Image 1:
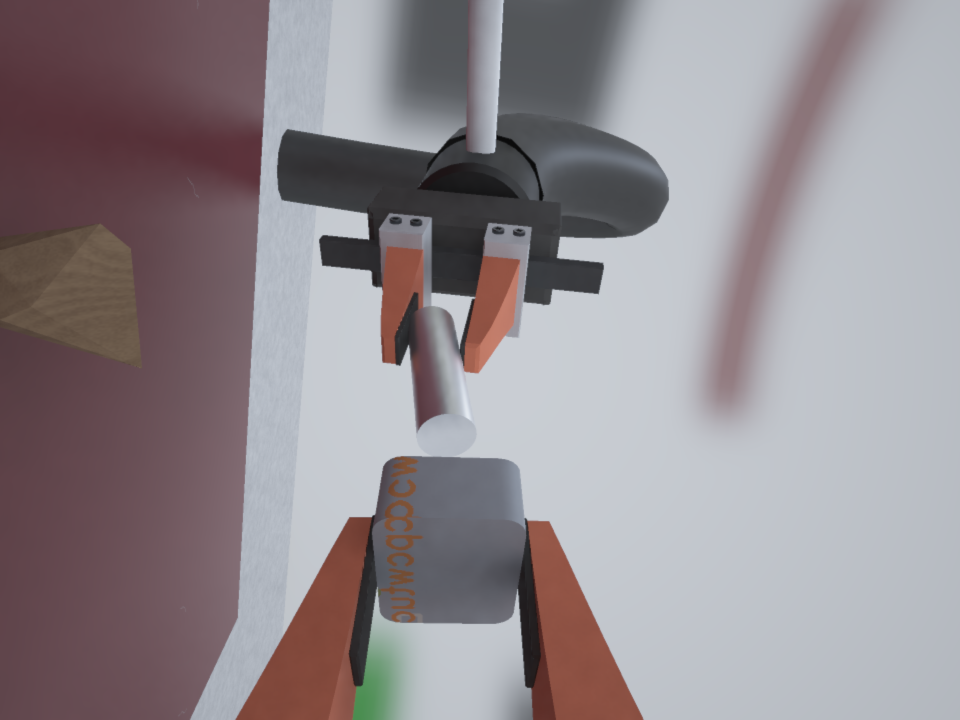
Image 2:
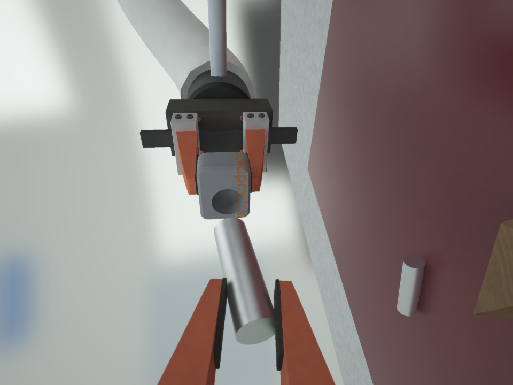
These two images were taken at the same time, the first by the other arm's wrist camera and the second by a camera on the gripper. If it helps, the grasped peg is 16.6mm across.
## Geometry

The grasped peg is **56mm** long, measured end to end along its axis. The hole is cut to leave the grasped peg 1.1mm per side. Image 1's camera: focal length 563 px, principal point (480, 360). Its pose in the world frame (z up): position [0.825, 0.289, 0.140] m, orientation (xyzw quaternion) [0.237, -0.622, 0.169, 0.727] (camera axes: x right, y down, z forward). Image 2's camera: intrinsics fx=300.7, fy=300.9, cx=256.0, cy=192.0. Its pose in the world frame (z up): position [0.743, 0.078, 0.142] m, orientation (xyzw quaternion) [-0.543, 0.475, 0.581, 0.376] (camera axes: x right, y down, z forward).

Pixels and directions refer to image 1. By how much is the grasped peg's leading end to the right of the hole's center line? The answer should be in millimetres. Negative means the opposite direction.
0

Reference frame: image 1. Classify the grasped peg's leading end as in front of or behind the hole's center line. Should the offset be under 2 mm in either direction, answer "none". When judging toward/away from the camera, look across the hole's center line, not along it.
in front

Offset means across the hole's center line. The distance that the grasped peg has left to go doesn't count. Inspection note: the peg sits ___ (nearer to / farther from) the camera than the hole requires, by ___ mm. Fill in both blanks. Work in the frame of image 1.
Nearer to, 3 mm

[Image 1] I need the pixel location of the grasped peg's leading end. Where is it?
(447, 436)

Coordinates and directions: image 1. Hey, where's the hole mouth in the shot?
(443, 522)

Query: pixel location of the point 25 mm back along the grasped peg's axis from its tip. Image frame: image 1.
(438, 380)

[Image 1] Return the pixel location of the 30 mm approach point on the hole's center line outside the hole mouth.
(447, 434)

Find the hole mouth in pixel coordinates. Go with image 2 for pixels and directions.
(227, 202)

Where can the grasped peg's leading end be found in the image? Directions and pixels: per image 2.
(230, 229)

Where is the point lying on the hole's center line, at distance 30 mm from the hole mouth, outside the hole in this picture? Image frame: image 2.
(230, 238)

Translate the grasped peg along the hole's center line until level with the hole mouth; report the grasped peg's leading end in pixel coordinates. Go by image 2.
(227, 198)

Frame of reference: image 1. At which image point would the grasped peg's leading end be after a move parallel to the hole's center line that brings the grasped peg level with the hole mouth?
(443, 515)
